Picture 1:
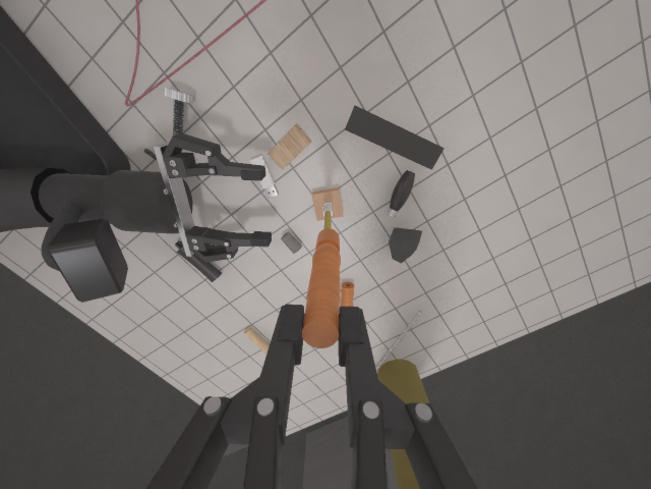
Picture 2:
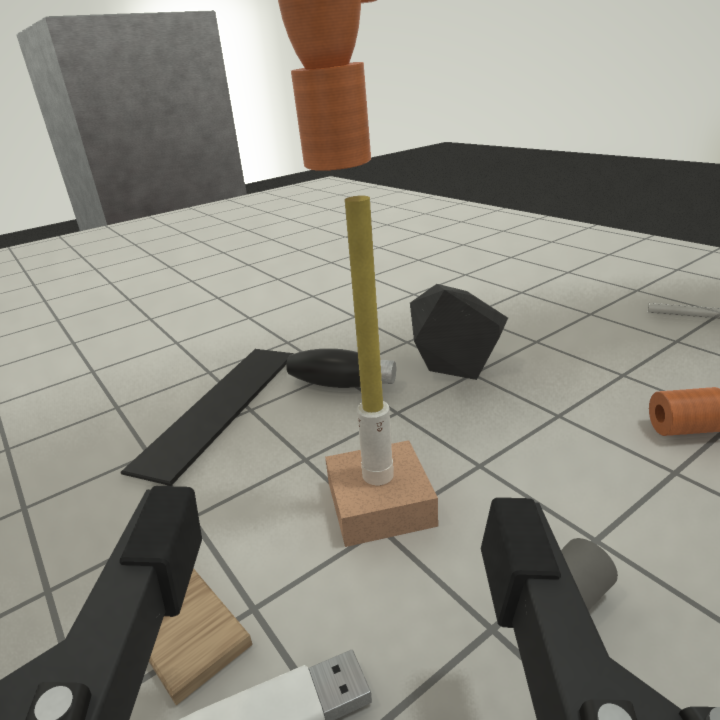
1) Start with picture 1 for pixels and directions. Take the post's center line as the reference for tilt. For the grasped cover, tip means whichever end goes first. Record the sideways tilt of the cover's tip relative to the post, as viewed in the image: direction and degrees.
Right, 1.9°
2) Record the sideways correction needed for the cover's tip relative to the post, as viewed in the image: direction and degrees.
Left, 1.9°
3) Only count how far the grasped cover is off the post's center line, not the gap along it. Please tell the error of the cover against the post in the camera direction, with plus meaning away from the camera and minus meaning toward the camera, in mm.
-4 mm
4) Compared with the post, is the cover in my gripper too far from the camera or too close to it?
It's too close to the camera.
